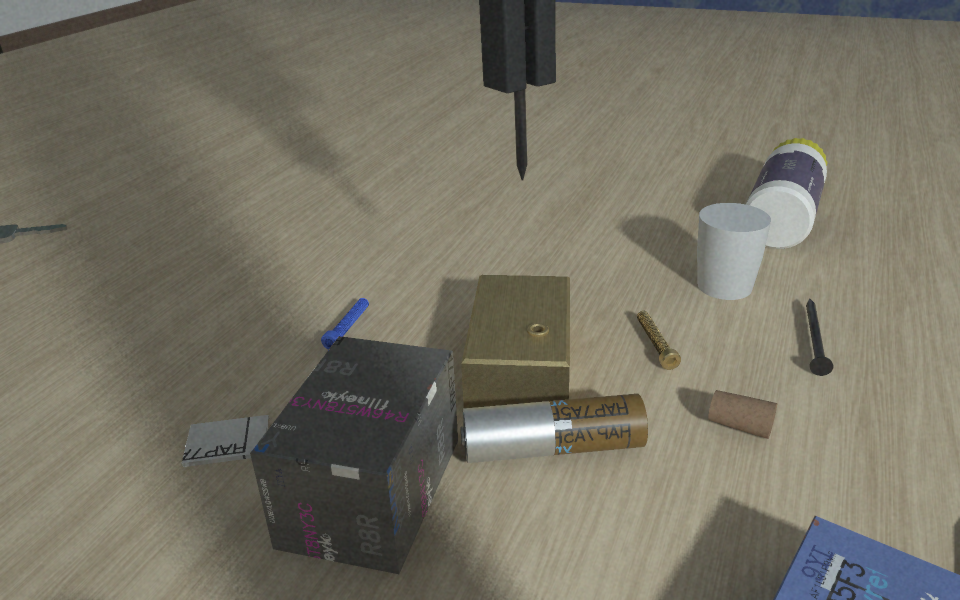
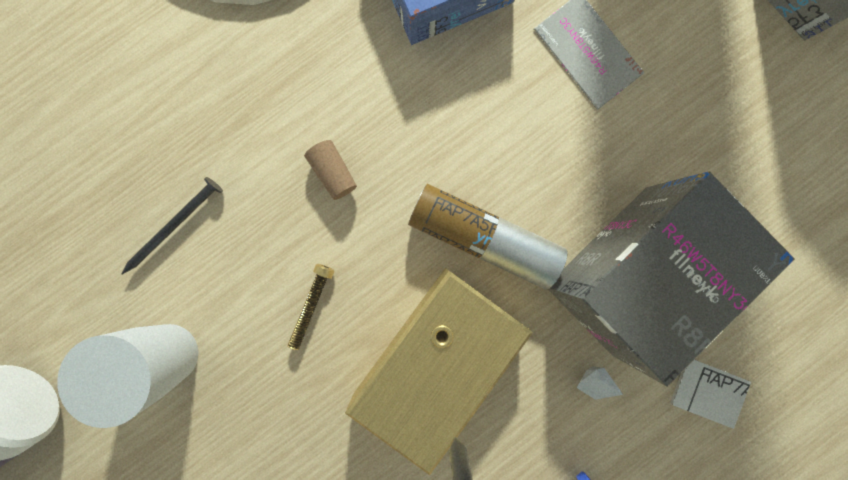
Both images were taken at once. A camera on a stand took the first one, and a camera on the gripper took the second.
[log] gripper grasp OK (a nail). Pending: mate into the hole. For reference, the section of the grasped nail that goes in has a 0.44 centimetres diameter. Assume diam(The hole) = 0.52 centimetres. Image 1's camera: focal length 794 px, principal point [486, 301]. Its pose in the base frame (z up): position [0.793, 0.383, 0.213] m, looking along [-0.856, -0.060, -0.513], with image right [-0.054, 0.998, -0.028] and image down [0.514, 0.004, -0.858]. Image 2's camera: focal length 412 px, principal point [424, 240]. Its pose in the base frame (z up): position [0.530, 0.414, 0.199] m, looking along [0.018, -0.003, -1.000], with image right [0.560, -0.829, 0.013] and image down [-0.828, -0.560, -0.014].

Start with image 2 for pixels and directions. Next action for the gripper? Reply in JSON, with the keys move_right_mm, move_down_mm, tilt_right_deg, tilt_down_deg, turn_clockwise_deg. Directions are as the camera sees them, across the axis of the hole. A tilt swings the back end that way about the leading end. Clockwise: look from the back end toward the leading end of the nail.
{"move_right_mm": 0.2, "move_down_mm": -12.1, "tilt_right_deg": 0, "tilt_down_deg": -2, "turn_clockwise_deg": 0}
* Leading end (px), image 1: [522, 180]
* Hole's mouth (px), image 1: [537, 328]
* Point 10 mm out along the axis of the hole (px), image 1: [538, 308]
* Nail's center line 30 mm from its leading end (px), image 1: [520, 106]
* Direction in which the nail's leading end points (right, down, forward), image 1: [0.05, 0.87, 0.48]
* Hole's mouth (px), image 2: [442, 337]
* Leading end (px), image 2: [455, 438]
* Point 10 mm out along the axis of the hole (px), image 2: [443, 342]
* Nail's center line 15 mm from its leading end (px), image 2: [461, 472]
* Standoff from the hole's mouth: 64.1 mm
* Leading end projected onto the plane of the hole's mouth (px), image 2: [441, 366]
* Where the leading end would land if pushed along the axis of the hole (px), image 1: [523, 315]
